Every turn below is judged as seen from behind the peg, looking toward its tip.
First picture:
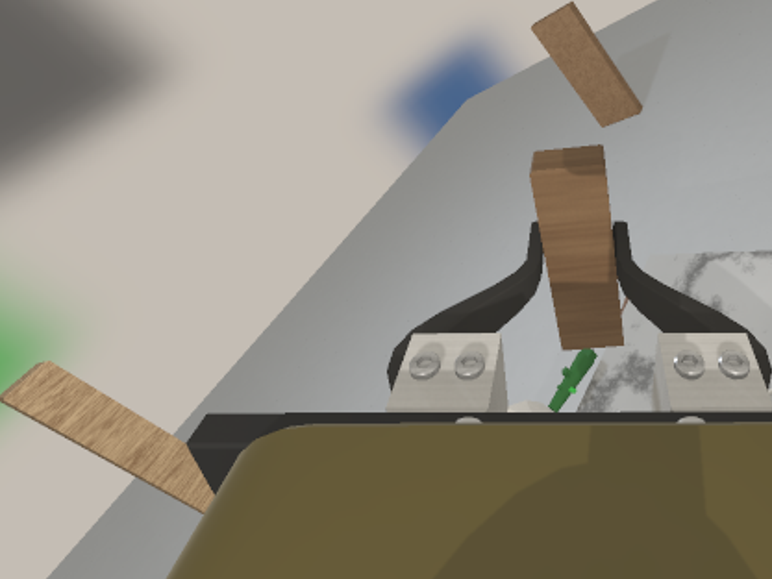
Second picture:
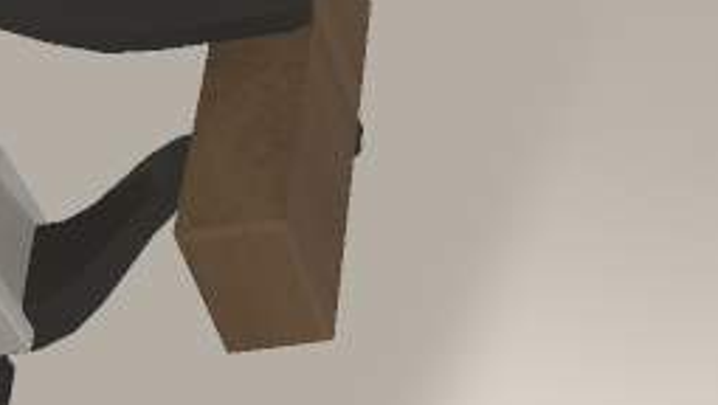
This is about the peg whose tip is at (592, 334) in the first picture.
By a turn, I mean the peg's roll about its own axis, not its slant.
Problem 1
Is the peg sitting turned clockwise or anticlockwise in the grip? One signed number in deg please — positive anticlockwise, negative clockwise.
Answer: 0
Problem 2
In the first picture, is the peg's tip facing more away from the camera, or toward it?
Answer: Away
